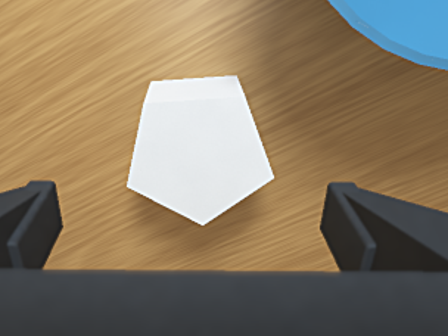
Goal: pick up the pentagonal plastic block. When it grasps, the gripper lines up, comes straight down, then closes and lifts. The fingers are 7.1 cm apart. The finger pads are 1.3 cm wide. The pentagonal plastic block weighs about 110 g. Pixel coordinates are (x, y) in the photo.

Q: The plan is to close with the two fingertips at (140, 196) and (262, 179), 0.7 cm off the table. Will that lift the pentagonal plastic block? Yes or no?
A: No
